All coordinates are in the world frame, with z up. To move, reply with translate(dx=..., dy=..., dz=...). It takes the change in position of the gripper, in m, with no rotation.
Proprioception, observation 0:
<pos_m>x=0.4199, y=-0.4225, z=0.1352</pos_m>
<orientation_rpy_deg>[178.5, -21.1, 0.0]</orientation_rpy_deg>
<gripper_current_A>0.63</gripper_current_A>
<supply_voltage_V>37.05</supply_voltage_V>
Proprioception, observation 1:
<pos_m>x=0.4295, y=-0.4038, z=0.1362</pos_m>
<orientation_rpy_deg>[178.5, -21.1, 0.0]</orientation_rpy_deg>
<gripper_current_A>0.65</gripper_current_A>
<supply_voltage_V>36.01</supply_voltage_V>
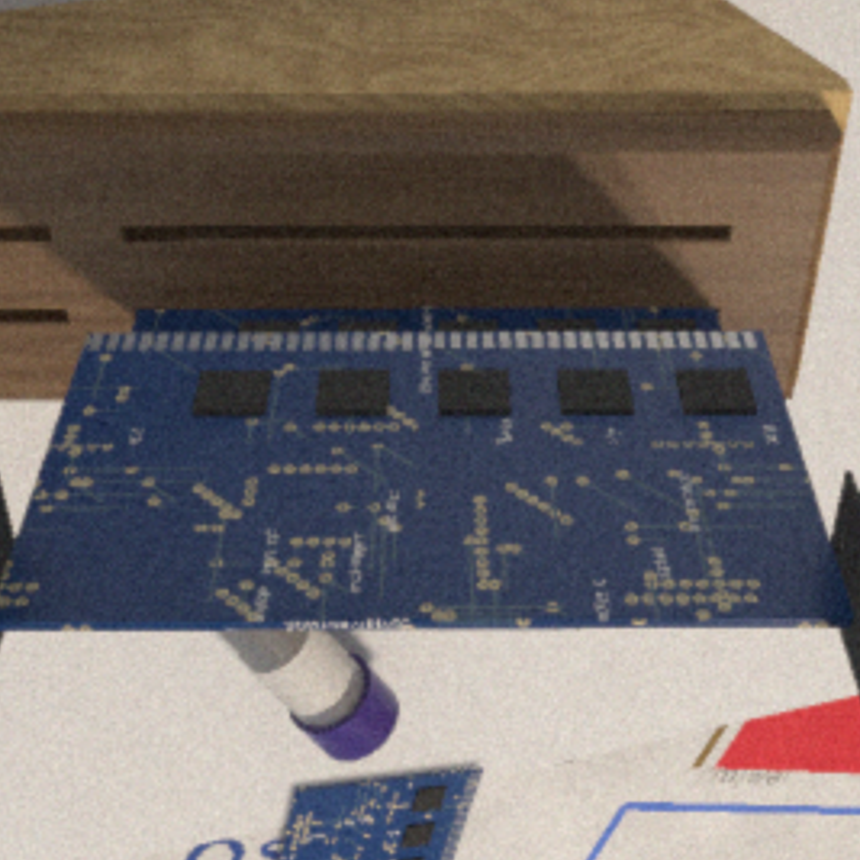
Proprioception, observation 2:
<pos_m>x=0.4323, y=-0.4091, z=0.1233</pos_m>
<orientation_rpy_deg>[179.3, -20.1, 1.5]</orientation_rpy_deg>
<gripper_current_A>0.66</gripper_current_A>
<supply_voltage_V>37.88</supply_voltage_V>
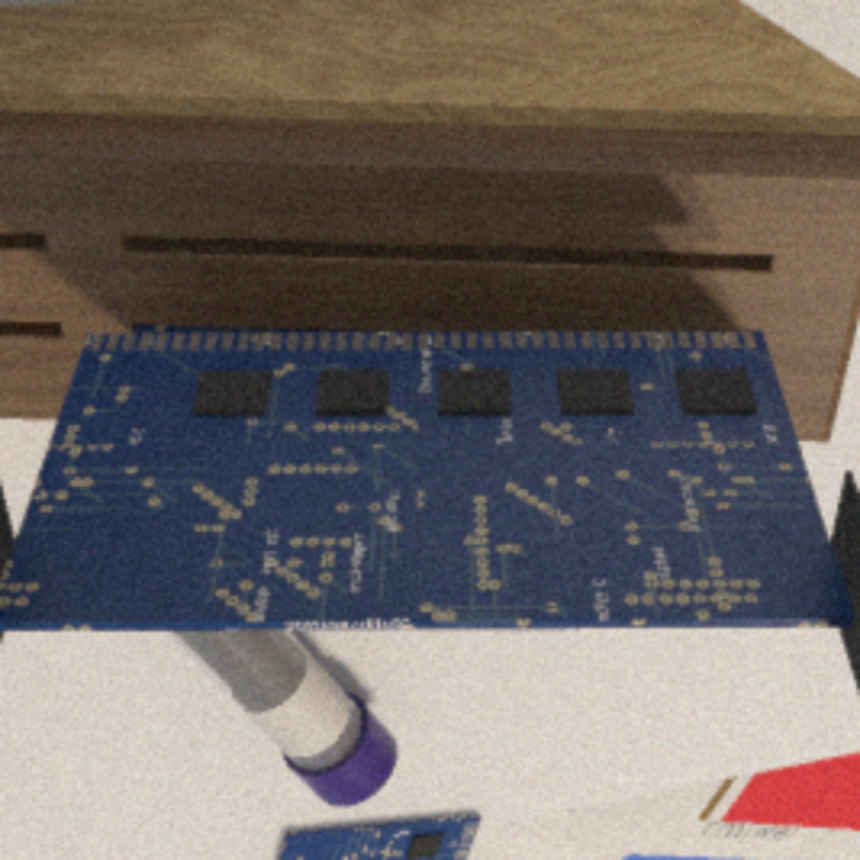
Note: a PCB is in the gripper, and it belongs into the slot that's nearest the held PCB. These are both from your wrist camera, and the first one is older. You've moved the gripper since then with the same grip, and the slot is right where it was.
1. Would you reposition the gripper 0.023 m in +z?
translate(dx=0.0000, dy=0.0000, dz=0.0230)

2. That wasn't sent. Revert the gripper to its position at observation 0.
translate(dx=-0.0124, dy=-0.0134, dz=0.0119)
